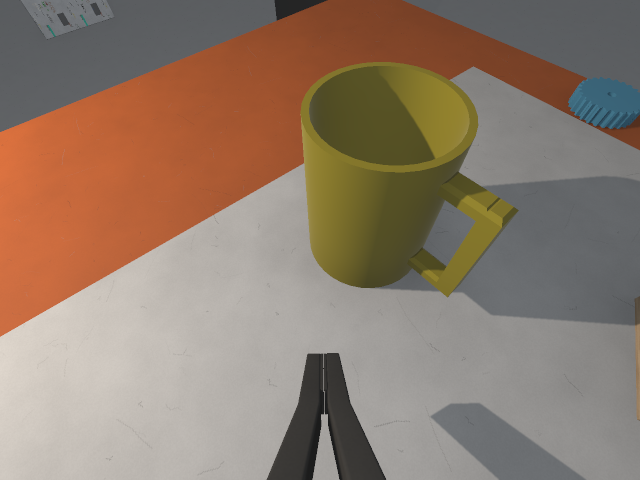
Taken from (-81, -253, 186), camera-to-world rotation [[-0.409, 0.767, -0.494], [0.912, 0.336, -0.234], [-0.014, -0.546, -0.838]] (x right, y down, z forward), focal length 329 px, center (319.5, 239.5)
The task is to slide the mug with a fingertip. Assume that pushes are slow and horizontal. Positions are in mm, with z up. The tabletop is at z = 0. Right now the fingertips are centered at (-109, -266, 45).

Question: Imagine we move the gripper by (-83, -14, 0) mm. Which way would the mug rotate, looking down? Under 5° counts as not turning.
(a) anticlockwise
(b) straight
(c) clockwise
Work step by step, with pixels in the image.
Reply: The push goes from (323, 364) to (361, 208).
In the image, it goes mostly up.
The center of mass is at (380, 202).
The push's line passes left of the center of mass.
Pushing up, left of the center of mass, turns it clockwise.
Answer: c

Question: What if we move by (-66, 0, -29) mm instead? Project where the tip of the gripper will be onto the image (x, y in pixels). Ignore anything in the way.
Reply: (368, 268)

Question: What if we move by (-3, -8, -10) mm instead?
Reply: (309, 355)

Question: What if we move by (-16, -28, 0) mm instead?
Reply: (281, 304)

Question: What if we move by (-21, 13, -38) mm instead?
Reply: (362, 354)

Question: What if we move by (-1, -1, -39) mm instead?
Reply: (322, 379)

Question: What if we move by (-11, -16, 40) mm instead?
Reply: (293, 284)

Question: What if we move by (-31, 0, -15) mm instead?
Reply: (348, 312)
